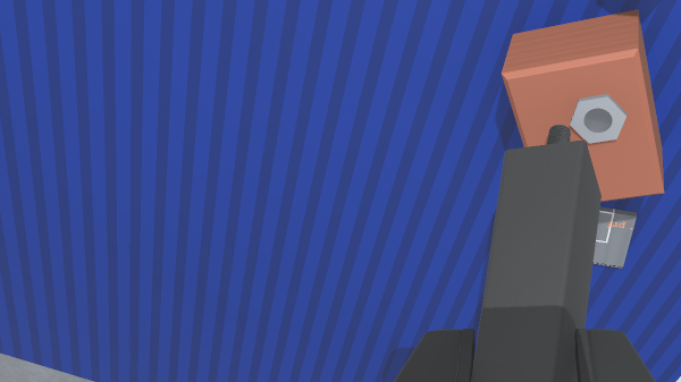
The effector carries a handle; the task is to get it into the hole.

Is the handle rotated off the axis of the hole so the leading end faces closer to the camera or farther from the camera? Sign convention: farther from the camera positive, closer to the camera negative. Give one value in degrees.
-8
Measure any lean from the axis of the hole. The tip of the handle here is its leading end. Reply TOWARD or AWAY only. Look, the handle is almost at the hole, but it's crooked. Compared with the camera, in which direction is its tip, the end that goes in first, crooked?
TOWARD
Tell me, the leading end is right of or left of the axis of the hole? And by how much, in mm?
Left, 9.6 mm
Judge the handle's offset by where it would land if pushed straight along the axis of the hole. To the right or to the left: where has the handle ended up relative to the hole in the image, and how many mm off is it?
To the left, 9.6 mm
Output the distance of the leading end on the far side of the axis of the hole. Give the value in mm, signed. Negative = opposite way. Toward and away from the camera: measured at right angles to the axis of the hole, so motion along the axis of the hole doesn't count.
3.2
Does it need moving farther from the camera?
No.
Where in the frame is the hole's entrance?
(598, 120)
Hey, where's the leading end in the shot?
(559, 132)
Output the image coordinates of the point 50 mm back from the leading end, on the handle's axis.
(539, 282)
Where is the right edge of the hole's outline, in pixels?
(612, 122)
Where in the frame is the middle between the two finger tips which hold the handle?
(524, 336)
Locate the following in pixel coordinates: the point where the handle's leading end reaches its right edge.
(570, 133)
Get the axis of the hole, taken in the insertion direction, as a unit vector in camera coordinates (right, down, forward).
[0.12, -0.63, 0.77]
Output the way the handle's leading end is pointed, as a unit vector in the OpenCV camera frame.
[0.12, -0.73, 0.67]
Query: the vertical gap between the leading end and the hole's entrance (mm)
2.6 mm
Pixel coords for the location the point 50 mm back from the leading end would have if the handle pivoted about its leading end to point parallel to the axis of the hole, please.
(541, 259)
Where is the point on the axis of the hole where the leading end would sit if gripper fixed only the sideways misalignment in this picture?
(597, 126)
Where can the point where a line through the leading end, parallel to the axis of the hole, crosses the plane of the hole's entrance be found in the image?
(560, 127)
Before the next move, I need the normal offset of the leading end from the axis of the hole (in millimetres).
10.1 mm
